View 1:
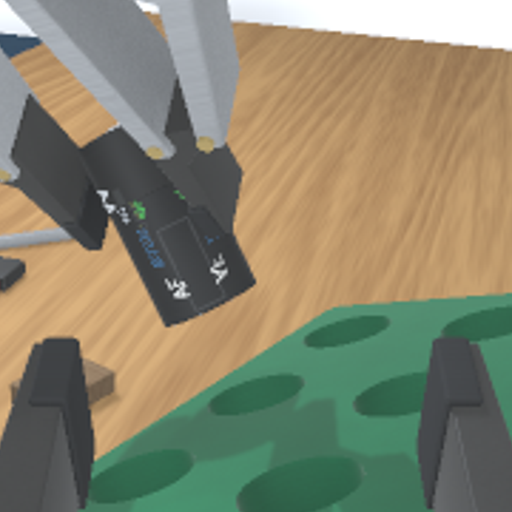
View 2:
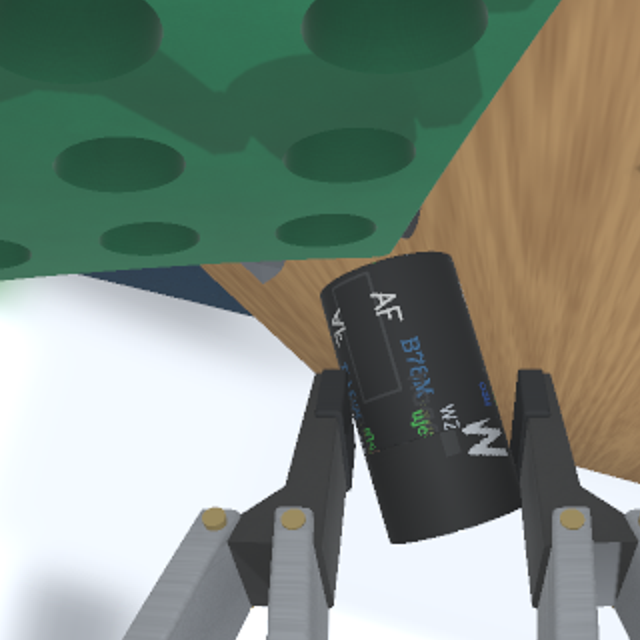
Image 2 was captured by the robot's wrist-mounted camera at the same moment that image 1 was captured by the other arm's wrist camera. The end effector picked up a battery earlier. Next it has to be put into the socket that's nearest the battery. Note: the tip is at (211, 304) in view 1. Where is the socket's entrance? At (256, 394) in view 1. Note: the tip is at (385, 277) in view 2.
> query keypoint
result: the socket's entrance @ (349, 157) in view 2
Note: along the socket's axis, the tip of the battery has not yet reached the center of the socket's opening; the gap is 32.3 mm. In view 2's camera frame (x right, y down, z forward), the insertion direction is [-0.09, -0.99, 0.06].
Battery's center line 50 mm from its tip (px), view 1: (140, 160)
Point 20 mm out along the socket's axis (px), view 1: (239, 337)
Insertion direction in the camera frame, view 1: [0.26, 0.91, 0.31]
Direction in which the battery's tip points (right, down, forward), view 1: [0.43, 0.88, 0.21]
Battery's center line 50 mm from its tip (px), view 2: (444, 478)
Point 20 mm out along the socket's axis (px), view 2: (354, 231)
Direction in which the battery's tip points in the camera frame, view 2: [-0.28, -0.96, 0.05]
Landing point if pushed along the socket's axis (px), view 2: (376, 154)
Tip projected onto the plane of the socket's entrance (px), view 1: (237, 396)
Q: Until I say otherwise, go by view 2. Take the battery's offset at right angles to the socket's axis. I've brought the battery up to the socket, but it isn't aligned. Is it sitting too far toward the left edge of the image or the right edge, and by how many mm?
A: The right edge, 6.9 mm
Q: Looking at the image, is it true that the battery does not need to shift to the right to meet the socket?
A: Yes
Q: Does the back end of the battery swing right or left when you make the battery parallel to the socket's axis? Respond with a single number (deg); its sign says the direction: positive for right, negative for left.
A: -11
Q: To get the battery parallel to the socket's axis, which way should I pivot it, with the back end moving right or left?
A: Left
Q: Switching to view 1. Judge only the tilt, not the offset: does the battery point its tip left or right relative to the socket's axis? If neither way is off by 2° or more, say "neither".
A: Right
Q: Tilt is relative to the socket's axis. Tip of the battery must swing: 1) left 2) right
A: 1
